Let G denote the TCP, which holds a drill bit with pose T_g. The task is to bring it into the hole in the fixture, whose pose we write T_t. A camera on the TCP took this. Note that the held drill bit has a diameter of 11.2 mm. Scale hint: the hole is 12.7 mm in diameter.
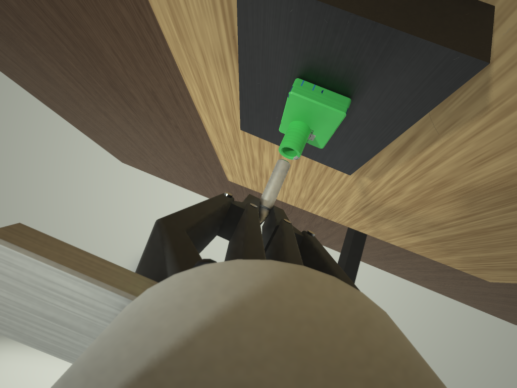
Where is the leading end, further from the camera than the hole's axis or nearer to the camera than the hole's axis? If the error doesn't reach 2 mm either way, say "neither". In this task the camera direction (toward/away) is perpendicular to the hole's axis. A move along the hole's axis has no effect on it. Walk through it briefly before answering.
Leading end at [284, 162], hole at [289, 152]
Gap along the axis ≈ 8.9 mm
Pushed straight in, it lands at [288, 153]
Its miss has a component of 0.5 px further from the camera
Scale that way ≈ 0.66 px/mm
Offset = 0.5 / 0.66 = 0.8 mm
=> neither
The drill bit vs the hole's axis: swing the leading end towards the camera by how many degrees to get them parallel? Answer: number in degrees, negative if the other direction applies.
-5
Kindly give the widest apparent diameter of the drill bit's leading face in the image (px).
11 px
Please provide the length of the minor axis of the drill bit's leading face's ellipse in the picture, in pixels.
4 px
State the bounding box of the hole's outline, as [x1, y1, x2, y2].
[281, 147, 296, 157]
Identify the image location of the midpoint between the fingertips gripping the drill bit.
[261, 213]
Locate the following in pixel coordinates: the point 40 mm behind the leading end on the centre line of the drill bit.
[264, 207]
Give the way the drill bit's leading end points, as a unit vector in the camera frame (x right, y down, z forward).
[0.40, -0.89, 0.22]
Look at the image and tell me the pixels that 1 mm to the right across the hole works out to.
1.2
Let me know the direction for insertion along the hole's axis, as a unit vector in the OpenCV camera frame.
[0.40, -0.87, 0.30]
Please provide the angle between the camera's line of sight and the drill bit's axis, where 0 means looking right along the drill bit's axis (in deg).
67 deg
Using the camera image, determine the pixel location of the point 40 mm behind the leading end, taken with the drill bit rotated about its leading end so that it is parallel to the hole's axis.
[265, 206]
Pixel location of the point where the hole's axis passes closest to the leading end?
[285, 161]
